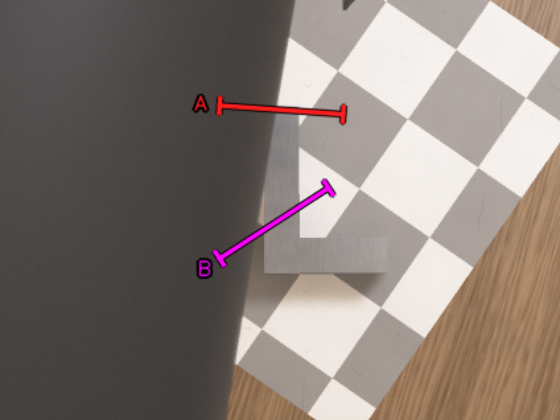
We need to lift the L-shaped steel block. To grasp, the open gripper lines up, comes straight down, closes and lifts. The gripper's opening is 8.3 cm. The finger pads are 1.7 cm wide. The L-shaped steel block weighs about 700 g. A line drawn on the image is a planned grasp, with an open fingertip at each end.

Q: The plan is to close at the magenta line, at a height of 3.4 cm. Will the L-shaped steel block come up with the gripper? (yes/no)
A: no
